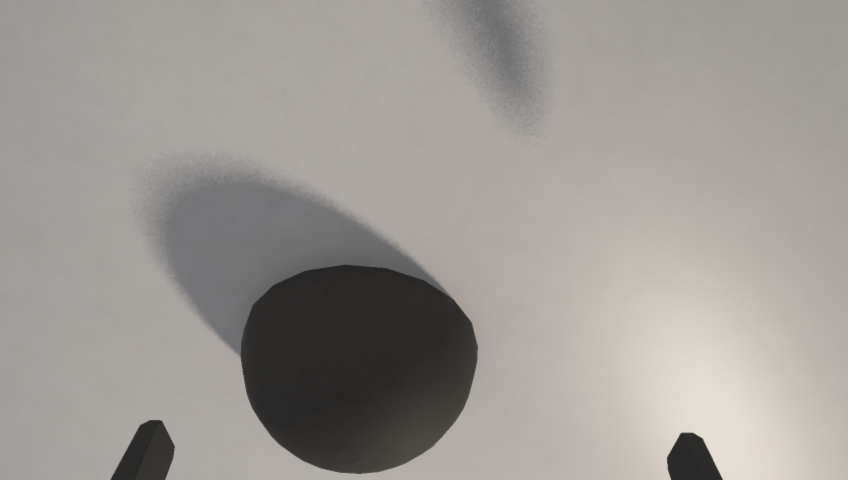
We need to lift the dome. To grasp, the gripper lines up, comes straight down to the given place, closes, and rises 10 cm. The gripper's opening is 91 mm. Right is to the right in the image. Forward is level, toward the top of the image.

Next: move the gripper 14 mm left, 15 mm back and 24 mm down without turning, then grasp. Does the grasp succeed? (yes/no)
yes
